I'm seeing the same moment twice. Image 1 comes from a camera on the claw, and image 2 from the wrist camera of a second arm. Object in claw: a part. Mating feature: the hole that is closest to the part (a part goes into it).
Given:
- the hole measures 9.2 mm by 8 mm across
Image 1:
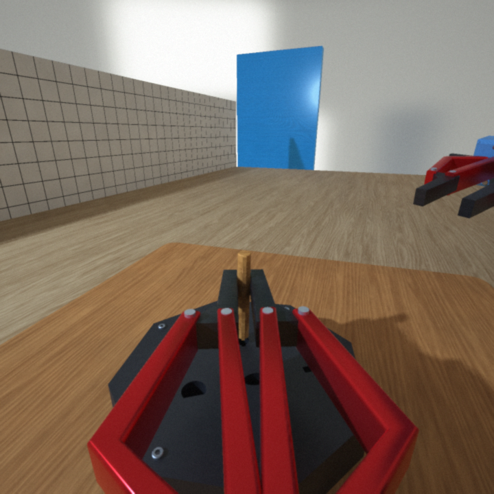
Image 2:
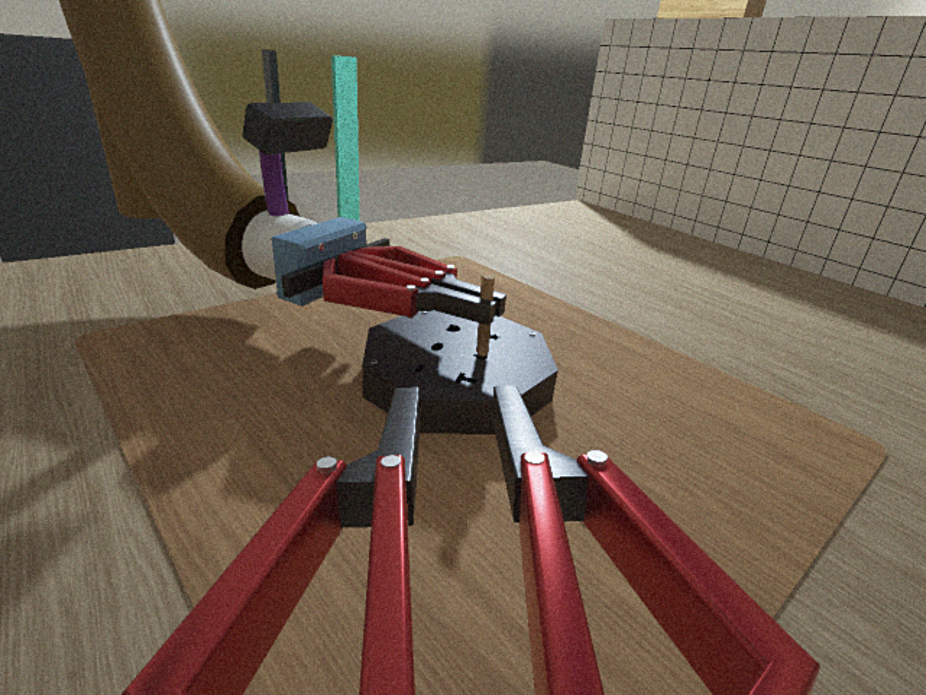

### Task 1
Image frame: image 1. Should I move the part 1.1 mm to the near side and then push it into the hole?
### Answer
No. Twist the part 11 deg counterclockwise, as seen from its top. Then make that move, and slide it straight in.
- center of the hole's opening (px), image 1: (242, 340)
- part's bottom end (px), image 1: (242, 335)
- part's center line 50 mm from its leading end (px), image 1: (244, 257)
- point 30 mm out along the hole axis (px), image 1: (241, 295)
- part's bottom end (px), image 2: (483, 353)
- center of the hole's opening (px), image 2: (481, 356)
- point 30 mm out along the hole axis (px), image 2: (485, 314)
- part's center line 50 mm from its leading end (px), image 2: (488, 281)
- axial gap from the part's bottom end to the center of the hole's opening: 2.7 mm
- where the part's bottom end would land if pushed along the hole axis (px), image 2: (482, 357)
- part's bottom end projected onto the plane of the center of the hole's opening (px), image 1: (242, 339)
